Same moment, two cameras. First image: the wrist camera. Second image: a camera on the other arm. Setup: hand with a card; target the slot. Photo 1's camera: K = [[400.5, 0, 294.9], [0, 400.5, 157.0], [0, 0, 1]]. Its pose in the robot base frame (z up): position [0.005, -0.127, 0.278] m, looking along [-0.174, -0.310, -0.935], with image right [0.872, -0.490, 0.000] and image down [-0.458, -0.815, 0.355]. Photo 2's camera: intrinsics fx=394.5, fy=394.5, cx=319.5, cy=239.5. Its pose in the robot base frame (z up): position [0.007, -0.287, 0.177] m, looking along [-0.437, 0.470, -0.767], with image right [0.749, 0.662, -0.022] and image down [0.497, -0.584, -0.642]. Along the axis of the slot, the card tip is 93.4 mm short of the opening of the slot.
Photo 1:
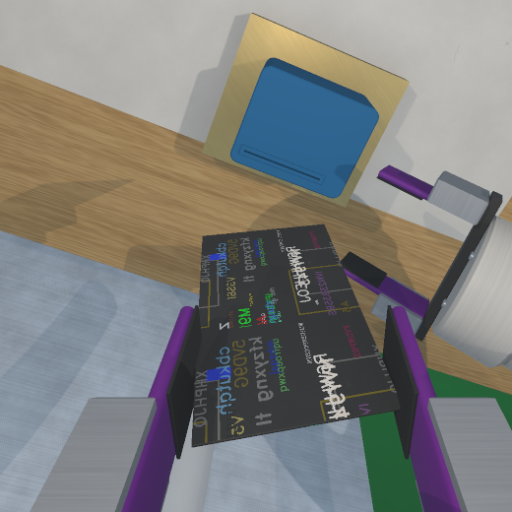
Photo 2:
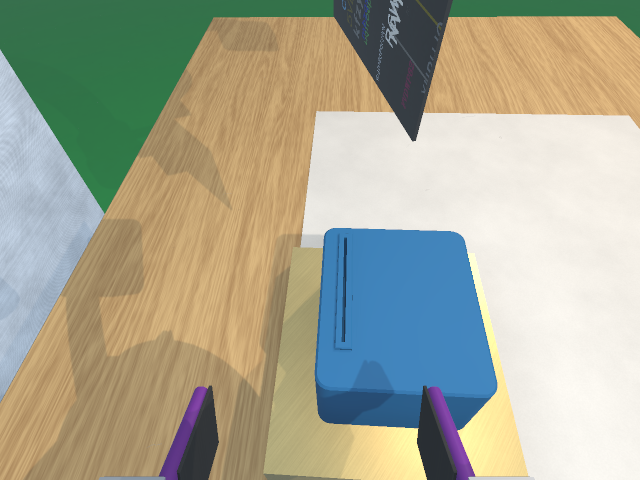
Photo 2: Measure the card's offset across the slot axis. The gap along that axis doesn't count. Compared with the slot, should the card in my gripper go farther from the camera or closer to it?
It should go closer to the camera.
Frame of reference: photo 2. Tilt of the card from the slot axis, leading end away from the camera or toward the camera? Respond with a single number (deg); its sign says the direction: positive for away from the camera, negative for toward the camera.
11
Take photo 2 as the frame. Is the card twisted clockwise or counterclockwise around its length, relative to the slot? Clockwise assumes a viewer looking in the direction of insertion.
Counterclockwise
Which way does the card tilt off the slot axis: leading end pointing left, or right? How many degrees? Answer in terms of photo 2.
1° left
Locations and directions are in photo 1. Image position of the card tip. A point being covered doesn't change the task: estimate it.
[264, 230]
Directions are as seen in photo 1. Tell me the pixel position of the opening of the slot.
[282, 165]
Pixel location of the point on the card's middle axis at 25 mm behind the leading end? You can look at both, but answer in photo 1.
[271, 267]
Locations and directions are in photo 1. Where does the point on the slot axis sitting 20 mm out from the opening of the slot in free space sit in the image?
[281, 177]
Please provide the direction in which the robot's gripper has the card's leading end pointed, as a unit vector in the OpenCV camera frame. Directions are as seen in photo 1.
[-0.18, -0.41, 0.89]
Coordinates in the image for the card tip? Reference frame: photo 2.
[369, 71]
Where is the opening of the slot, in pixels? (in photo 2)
[344, 284]
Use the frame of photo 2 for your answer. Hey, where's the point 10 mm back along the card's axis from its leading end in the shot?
[373, 36]
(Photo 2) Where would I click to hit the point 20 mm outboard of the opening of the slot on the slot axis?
[345, 256]
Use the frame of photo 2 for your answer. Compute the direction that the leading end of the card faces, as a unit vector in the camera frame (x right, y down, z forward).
[0.03, 0.49, 0.87]
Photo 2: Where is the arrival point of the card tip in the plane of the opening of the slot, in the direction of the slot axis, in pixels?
[354, 271]
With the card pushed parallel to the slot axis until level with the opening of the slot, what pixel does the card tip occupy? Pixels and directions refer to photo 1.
[274, 156]
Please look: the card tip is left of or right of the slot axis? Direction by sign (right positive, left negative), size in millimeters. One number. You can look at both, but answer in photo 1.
-5.6
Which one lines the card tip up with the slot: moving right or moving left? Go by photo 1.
Right
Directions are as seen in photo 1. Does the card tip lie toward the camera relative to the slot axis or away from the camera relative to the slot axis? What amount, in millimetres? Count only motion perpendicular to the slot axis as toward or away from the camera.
6.0 mm toward
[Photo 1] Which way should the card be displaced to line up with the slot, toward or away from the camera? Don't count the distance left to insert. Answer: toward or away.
away
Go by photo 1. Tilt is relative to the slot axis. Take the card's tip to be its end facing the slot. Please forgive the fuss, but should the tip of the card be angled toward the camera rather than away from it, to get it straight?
No
